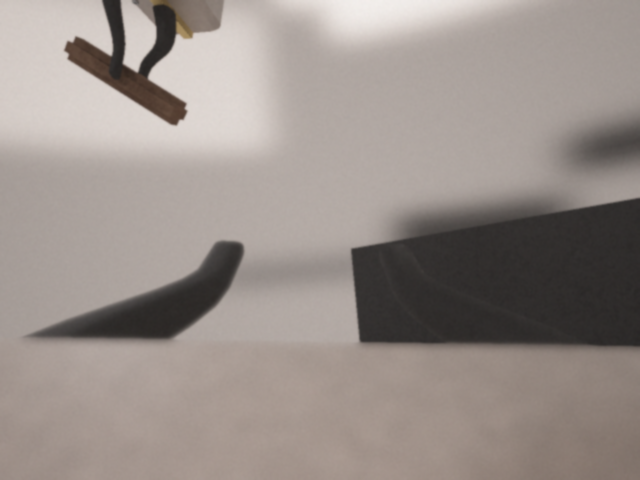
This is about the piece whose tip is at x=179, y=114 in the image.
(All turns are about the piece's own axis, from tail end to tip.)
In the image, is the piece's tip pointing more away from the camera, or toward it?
toward
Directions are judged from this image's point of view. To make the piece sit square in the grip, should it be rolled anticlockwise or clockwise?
clockwise
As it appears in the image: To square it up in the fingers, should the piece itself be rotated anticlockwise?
no
